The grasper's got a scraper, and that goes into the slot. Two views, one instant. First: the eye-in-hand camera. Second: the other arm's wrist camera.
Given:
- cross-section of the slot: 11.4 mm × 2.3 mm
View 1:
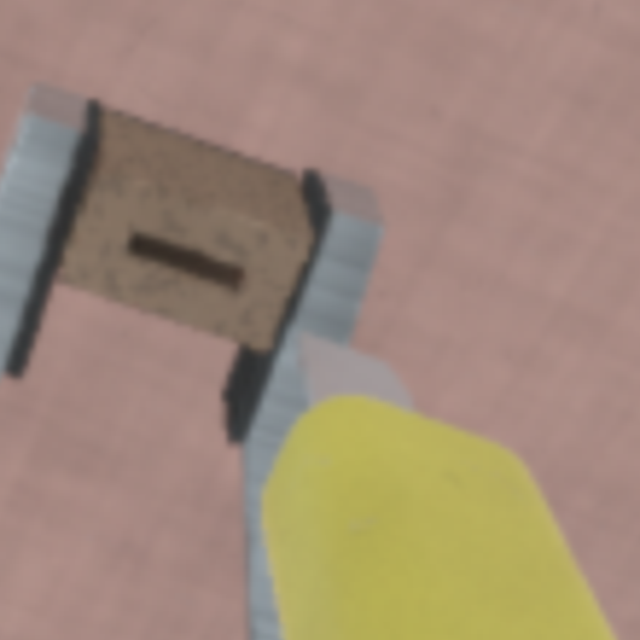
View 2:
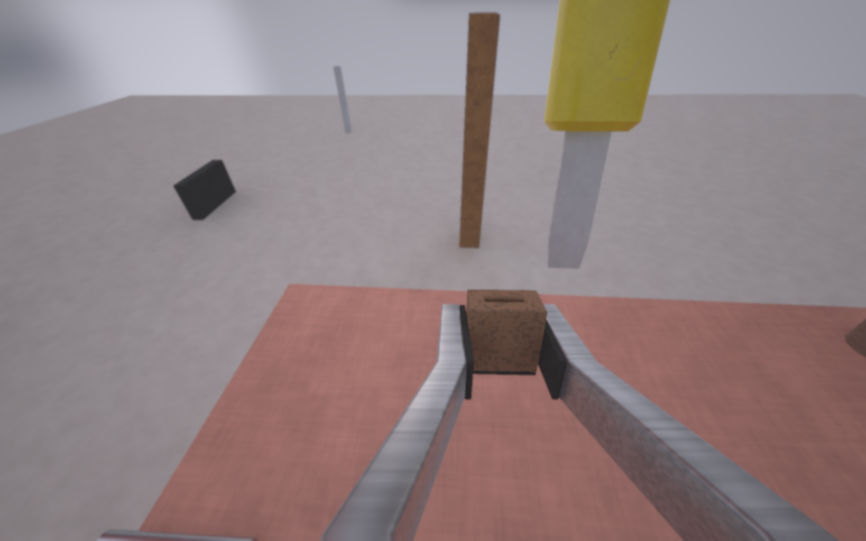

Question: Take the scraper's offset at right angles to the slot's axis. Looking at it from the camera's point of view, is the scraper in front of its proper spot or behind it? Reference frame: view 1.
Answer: behind
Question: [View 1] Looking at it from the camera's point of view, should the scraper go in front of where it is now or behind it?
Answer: front
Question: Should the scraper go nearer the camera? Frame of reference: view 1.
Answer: Yes
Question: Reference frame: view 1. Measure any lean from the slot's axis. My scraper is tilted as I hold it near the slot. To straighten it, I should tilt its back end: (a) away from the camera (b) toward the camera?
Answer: a
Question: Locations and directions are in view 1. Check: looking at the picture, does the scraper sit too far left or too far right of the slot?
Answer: Too far right
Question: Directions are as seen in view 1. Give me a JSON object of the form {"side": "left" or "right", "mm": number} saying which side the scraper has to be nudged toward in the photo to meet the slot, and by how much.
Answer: {"side": "left", "mm": 12.9}
